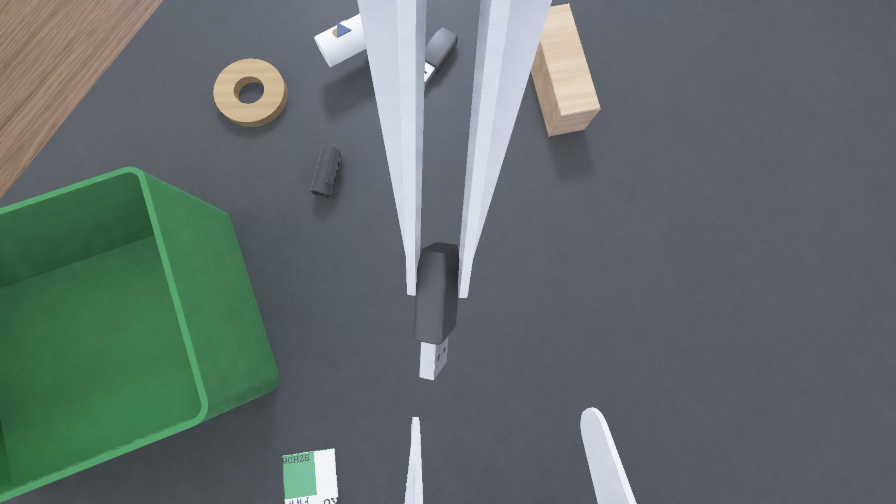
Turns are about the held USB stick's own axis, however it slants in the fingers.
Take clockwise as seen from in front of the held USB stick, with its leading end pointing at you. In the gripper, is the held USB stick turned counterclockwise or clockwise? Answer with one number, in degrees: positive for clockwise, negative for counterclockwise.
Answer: -19.0
